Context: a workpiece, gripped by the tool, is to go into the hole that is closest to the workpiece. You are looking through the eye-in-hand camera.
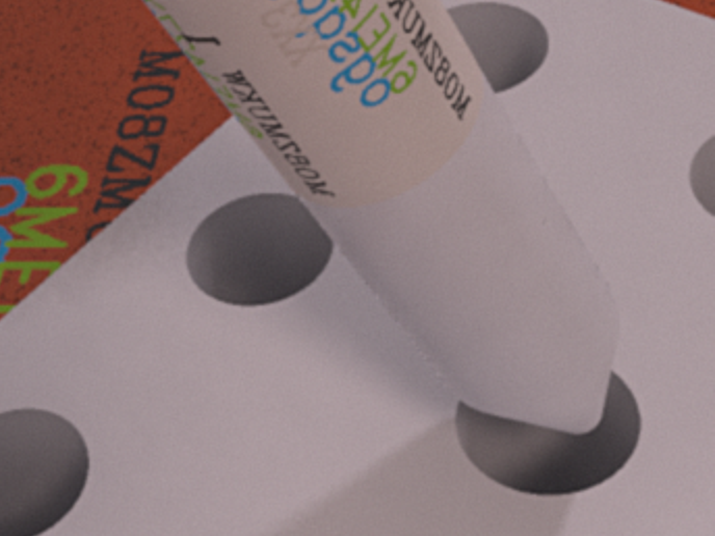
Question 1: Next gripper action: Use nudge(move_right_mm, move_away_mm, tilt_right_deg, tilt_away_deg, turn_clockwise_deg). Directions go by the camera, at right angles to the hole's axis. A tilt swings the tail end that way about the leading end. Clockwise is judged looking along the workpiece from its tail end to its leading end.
nudge(-3.7, 0.0, 17, 4, 0)
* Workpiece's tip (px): [579, 414]
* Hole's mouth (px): [546, 419]
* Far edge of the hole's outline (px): [543, 349]
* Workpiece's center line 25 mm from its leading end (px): [501, 300]
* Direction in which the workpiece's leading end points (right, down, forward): [0.56, 0.55, 0.62]
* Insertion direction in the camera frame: [0.29, 0.64, 0.71]
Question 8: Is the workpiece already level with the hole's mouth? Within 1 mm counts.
Yes
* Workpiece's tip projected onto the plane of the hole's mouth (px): [580, 419]
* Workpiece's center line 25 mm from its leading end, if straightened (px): [575, 279]
